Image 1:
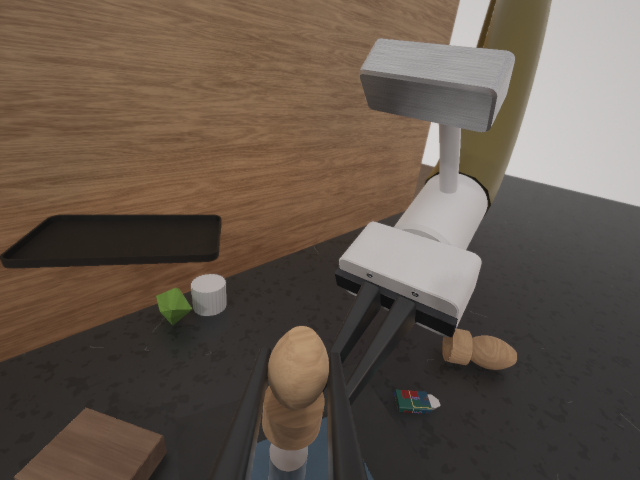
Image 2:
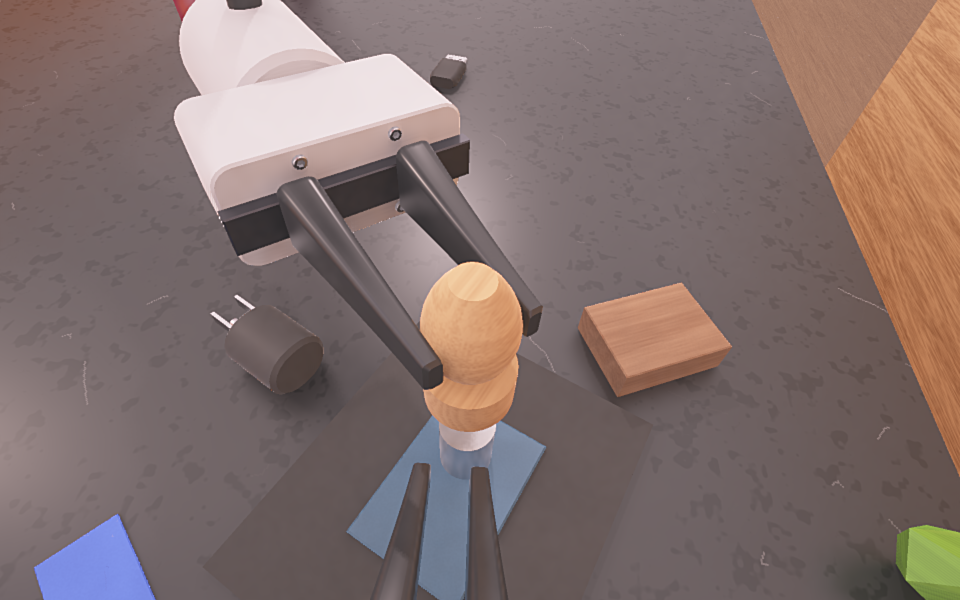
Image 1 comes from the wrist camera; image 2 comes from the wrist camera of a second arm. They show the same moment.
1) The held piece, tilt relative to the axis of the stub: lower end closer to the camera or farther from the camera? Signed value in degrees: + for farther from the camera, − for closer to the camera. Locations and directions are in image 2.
2
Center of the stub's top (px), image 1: [288, 450]
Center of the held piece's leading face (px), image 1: [291, 421]
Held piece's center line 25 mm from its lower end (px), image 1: [296, 387]
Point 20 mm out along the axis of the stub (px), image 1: [290, 427]
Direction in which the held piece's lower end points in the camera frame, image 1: [-0.12, 0.90, 0.42]
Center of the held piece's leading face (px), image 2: [469, 389]
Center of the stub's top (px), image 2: [467, 423]
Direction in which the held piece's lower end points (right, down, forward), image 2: [-0.04, 0.62, 0.78]
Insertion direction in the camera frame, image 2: [-0.05, 0.65, 0.76]
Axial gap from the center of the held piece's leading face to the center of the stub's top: 25 mm
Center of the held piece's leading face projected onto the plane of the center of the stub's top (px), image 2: [467, 423]
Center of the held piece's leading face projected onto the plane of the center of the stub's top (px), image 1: [289, 450]
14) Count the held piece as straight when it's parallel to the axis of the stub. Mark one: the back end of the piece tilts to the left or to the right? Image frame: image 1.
right
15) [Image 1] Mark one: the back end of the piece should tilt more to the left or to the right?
left
